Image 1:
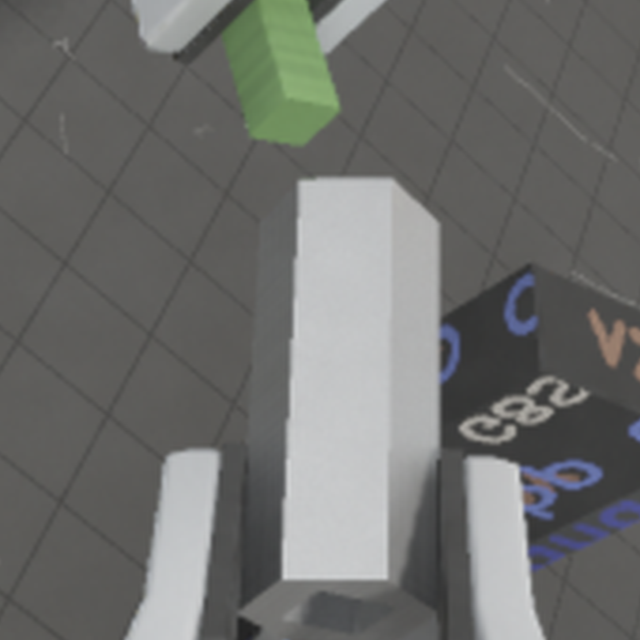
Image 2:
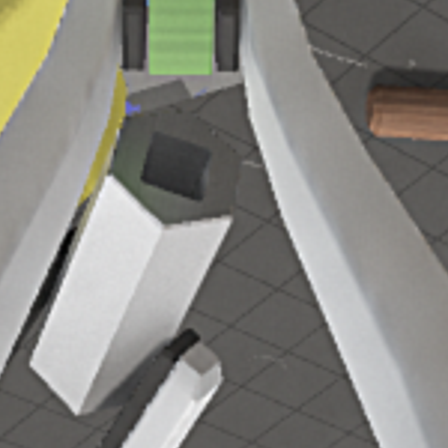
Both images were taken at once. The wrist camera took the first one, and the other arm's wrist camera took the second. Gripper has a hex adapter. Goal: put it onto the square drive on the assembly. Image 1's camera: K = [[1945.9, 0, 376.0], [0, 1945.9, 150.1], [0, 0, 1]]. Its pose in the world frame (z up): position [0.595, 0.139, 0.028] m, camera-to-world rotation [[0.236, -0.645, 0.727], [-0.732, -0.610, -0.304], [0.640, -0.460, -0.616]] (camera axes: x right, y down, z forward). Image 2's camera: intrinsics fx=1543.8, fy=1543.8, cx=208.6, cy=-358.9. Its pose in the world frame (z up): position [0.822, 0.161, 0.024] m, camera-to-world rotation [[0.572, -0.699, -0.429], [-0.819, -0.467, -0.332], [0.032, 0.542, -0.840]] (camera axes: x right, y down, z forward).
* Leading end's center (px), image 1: (349, 219)
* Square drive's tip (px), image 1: (295, 122)
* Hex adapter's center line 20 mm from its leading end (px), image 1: (343, 428)
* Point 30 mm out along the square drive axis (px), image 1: (383, 418)
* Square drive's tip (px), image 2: (180, 52)
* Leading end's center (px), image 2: (177, 165)
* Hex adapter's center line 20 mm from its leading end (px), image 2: (127, 275)
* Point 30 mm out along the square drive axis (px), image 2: (177, 260)
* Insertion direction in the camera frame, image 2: [0.02, -0.89, -0.46]
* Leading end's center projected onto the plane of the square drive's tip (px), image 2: (178, 74)
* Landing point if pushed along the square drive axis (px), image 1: (313, 103)
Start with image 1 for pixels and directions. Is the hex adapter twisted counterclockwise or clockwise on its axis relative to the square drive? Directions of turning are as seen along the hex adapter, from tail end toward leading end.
Counterclockwise
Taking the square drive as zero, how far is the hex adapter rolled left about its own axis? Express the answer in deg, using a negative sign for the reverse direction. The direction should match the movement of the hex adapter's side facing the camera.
9
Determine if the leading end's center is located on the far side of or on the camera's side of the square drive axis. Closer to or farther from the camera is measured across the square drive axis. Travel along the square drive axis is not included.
Camera's side
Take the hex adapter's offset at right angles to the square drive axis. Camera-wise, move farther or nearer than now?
Farther
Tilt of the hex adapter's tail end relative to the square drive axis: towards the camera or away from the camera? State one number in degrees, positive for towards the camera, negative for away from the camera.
6
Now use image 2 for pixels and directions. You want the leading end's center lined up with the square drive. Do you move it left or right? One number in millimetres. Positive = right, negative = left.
0.2
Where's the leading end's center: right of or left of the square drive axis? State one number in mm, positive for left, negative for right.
0.2
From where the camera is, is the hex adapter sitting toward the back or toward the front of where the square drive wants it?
front
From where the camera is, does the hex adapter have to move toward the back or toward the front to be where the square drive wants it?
back
